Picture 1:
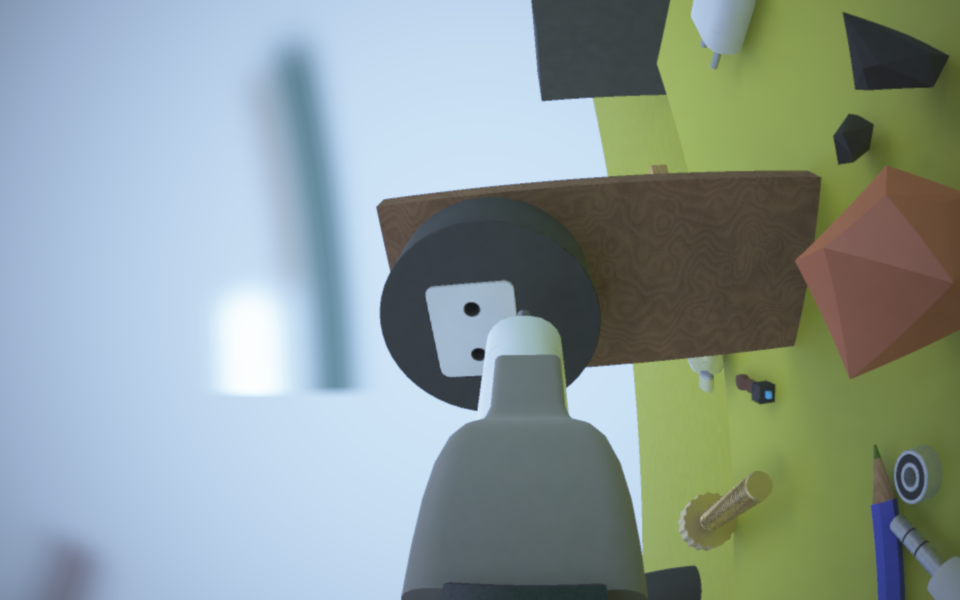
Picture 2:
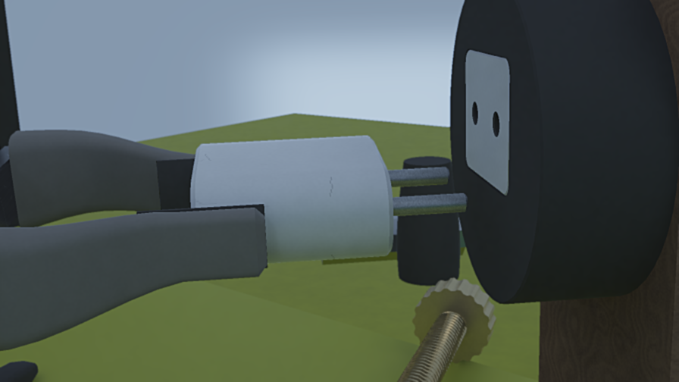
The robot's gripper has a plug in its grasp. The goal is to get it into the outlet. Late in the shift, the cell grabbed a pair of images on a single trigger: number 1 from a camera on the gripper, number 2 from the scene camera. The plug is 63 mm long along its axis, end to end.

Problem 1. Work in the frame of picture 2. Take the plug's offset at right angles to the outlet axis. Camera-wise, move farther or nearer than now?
Nearer
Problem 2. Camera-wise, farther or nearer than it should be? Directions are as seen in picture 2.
Farther
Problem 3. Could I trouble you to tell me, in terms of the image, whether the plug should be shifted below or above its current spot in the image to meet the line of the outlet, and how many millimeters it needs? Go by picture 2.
Above, 16.7 mm
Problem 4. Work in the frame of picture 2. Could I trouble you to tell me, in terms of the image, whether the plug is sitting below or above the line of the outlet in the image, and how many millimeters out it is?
Below, 16.7 mm
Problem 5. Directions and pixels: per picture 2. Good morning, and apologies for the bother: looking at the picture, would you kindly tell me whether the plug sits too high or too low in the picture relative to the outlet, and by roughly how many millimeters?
Too low, by 16.7 mm
